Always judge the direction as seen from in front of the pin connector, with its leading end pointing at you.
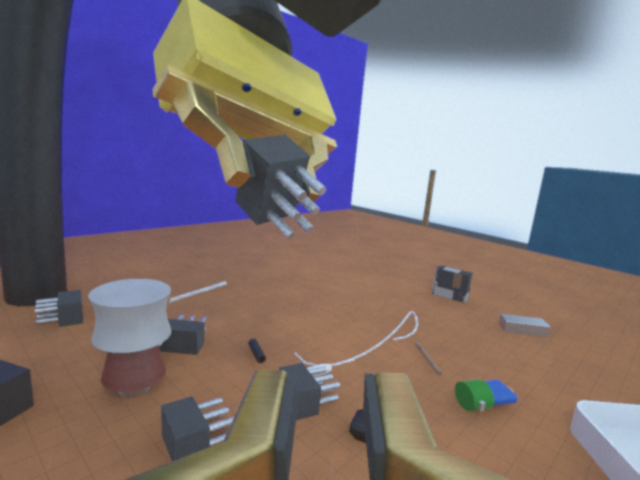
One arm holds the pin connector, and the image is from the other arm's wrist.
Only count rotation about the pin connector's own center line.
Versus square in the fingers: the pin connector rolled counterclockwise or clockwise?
counterclockwise
